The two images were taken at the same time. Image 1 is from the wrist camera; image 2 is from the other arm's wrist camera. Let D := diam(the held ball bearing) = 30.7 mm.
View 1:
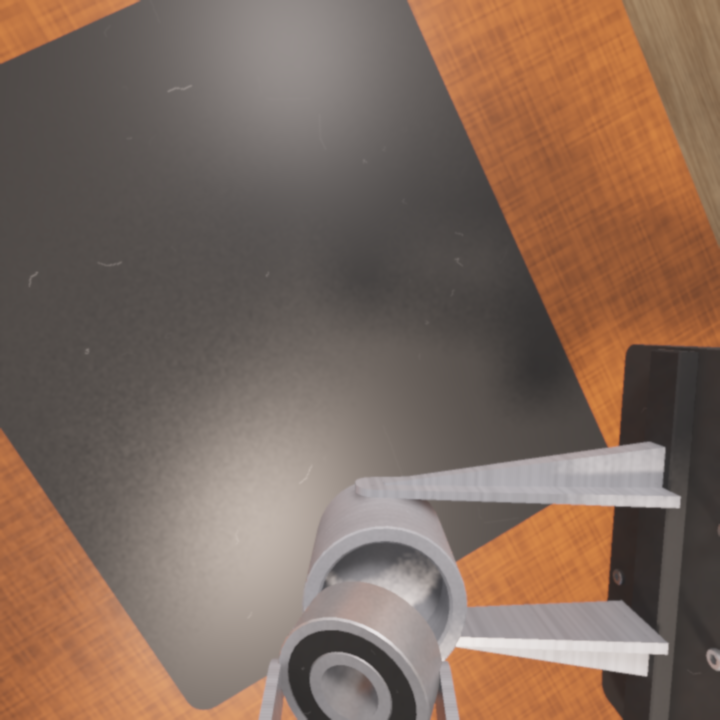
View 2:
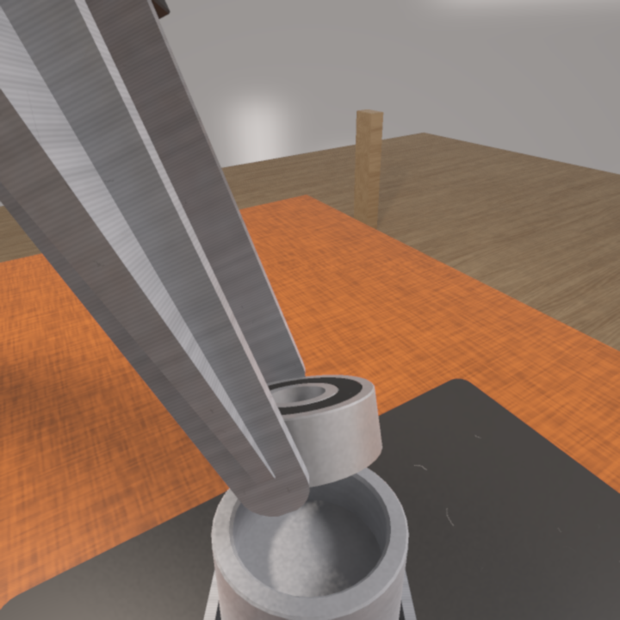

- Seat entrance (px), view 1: (384, 607)
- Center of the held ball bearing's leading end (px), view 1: (369, 648)
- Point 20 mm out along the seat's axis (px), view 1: (388, 664)
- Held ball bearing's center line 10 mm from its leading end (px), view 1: (352, 685)
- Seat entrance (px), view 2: (310, 517)
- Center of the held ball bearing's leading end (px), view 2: (304, 451)
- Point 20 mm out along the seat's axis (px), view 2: (310, 438)
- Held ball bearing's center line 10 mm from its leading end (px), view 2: (297, 402)
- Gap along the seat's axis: 14 mm
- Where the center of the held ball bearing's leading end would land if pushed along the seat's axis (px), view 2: (304, 503)
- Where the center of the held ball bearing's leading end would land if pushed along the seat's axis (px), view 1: (368, 611)
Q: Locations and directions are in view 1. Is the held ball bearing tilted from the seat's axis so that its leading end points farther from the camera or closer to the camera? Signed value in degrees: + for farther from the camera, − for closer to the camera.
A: -6
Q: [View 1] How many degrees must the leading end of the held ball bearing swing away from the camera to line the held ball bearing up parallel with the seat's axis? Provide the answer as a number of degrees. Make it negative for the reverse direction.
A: 6
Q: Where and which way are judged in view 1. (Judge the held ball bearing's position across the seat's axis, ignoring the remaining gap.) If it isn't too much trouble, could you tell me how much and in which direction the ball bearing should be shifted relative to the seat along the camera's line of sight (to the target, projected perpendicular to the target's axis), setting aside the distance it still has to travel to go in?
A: 1 mm toward the camera
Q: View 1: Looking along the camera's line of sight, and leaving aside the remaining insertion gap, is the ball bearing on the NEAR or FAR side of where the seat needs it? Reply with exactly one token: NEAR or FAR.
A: FAR
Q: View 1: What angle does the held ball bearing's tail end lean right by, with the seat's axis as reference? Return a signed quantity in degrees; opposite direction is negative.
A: -20
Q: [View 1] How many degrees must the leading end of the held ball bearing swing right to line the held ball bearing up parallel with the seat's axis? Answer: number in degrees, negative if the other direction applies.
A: -20
